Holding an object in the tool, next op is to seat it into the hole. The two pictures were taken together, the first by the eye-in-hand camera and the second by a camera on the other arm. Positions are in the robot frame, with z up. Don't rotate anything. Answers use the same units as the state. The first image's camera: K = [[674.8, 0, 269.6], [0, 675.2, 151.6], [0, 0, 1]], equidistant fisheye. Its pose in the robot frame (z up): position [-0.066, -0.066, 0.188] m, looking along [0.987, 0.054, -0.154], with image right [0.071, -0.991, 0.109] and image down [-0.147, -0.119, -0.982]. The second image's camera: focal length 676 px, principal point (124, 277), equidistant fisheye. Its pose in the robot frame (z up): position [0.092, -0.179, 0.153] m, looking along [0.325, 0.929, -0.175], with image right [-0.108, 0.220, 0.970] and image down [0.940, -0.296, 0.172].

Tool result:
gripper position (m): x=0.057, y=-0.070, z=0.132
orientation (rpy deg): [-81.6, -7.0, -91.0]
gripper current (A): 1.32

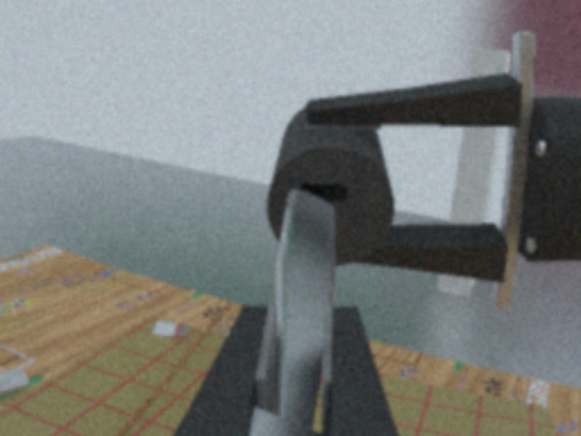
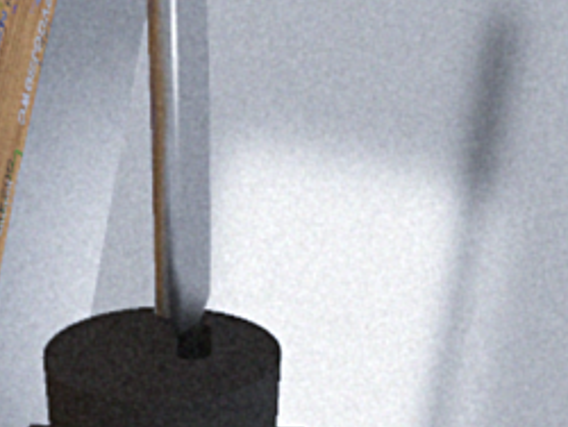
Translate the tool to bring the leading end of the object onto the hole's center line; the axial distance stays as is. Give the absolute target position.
x=0.057, y=-0.073, z=0.134
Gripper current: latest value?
1.32 A
